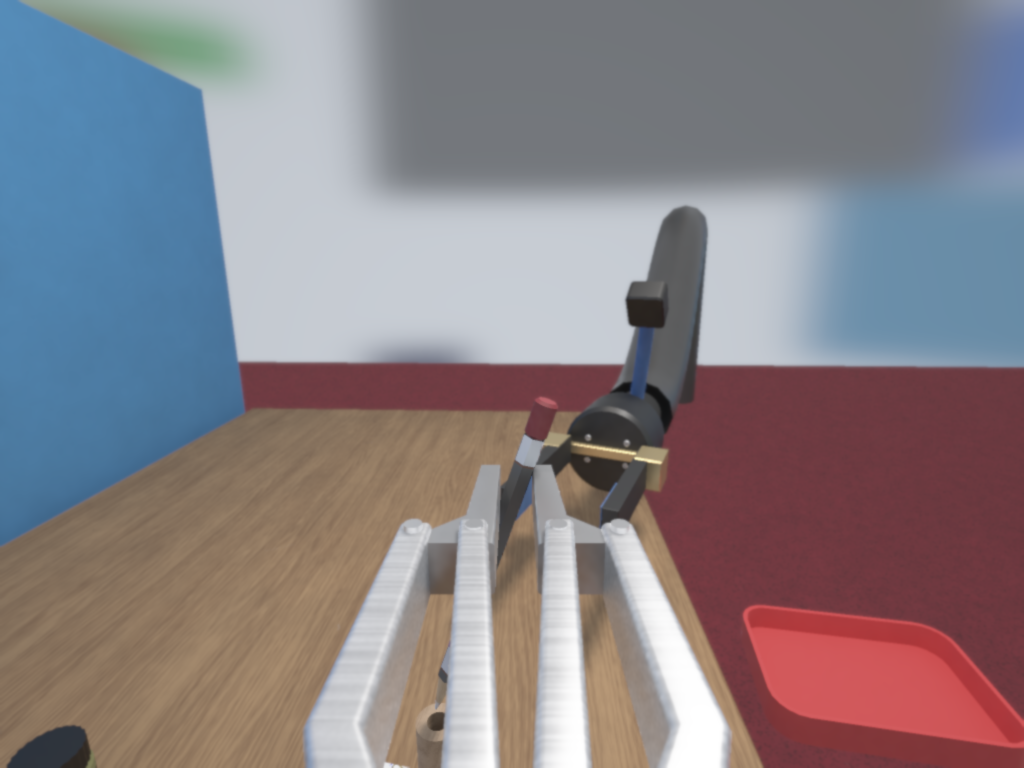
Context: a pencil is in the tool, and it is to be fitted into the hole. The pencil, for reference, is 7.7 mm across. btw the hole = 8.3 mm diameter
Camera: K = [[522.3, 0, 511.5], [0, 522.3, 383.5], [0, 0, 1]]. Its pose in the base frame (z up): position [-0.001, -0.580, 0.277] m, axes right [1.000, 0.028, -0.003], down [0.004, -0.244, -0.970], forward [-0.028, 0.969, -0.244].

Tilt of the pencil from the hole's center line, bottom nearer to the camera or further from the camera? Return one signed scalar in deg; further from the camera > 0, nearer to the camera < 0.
3
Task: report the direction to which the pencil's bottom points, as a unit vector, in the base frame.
[-0.32, -0.01, -0.95]
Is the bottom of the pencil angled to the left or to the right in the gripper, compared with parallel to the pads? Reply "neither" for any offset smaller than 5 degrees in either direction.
Left
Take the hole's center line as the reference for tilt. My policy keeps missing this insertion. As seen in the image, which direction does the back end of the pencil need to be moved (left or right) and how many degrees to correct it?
Left, 18 degrees
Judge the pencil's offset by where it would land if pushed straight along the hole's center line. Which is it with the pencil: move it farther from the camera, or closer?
Move it closer to the camera, 1 mm.
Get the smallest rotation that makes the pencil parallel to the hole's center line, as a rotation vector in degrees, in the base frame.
[0, -19, 0]
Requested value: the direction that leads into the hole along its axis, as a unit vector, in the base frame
[0.00, 0.00, -1.00]
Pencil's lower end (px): [435, 708]
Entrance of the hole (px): [438, 721]
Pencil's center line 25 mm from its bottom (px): [455, 654]
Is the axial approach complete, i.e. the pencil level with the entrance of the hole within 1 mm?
No
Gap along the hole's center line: 5 mm
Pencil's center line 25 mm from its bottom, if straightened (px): [433, 651]
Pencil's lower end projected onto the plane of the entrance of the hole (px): [436, 719]
